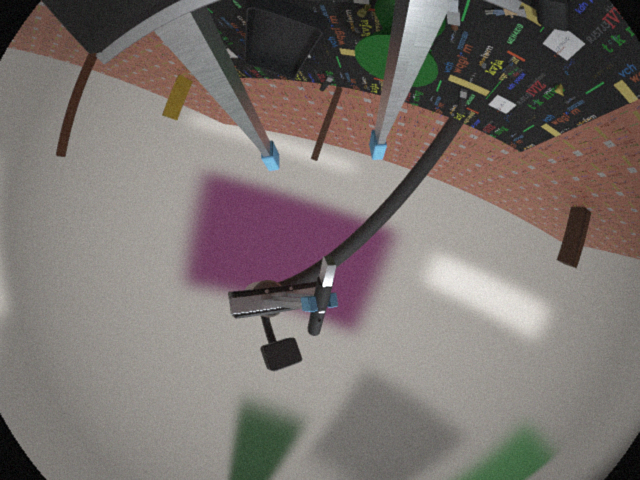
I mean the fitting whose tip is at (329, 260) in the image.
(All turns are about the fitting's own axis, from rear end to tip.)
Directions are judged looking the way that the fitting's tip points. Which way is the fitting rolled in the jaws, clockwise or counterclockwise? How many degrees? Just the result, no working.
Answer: 13 degrees counterclockwise
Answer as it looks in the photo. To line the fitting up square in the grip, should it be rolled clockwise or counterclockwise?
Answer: counterclockwise
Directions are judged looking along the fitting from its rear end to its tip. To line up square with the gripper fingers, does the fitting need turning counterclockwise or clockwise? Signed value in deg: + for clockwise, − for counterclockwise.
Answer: 13
